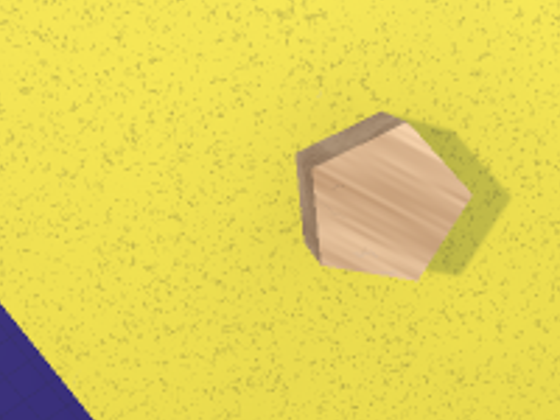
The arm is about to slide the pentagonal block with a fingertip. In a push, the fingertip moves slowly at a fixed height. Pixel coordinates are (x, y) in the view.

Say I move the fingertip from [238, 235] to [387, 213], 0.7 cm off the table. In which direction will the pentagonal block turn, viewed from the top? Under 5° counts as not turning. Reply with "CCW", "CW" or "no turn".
CCW
